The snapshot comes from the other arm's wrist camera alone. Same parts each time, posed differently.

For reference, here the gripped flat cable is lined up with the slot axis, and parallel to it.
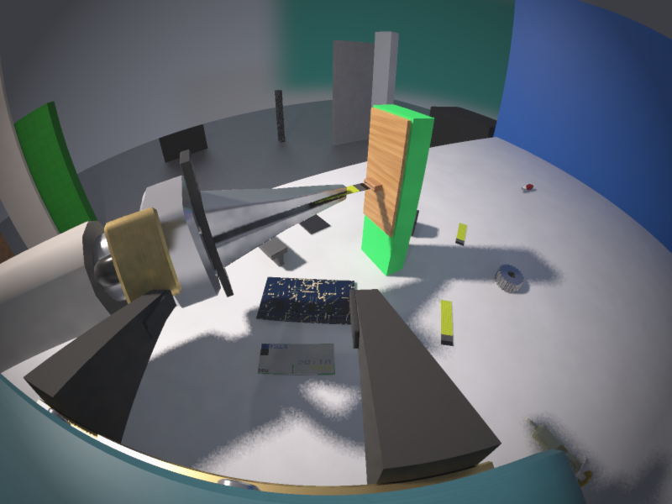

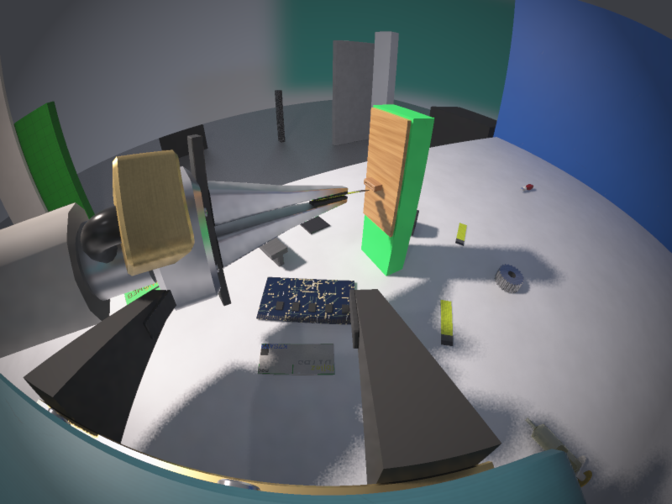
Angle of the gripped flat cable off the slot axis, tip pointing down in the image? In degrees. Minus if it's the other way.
+3
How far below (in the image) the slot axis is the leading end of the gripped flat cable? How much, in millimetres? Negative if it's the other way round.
+3.2
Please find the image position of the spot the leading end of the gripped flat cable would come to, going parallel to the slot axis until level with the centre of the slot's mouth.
(367, 189)

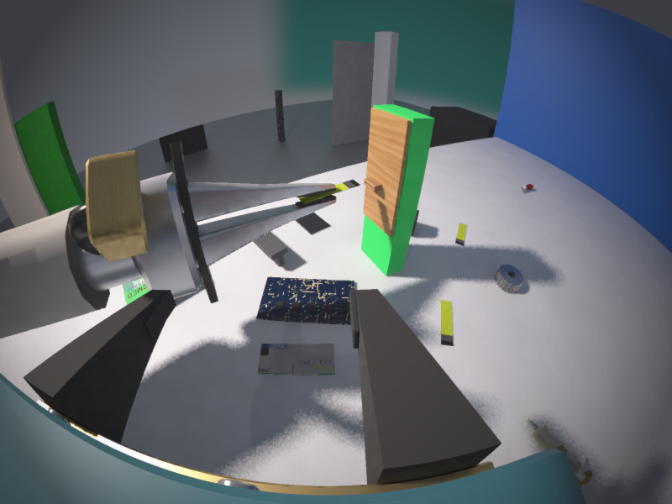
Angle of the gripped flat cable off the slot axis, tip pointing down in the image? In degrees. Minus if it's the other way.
-4
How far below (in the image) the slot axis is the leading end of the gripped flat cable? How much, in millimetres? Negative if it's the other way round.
-4.6
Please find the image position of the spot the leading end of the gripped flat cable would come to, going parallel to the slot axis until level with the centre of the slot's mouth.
(367, 179)

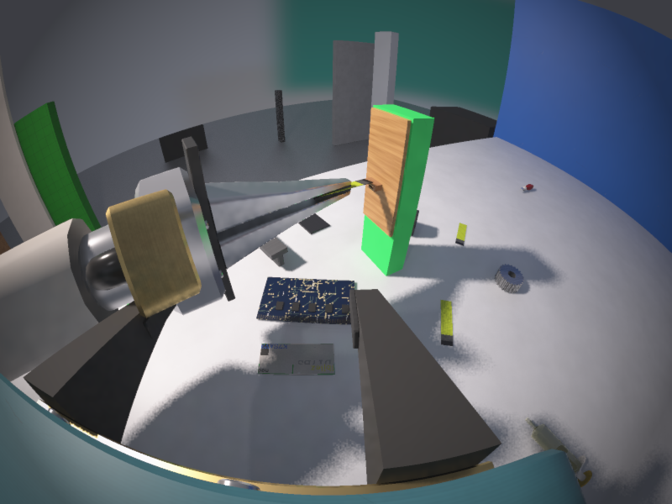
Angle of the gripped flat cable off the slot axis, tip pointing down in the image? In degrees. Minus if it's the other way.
-1
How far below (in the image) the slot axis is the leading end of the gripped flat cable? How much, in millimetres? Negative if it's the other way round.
-3.6
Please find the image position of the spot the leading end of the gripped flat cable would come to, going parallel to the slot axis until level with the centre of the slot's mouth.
(369, 180)

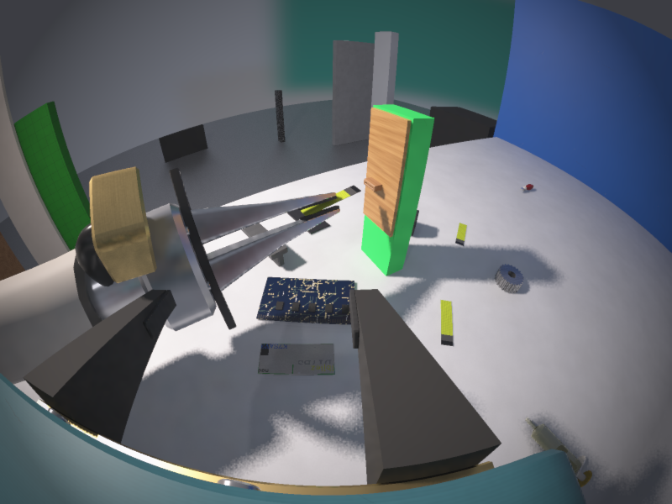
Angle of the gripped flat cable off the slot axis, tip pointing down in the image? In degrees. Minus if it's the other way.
-10
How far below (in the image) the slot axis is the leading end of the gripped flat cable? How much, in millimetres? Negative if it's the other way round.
0.0
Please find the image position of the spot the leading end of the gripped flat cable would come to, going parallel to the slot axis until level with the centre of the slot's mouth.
(368, 185)
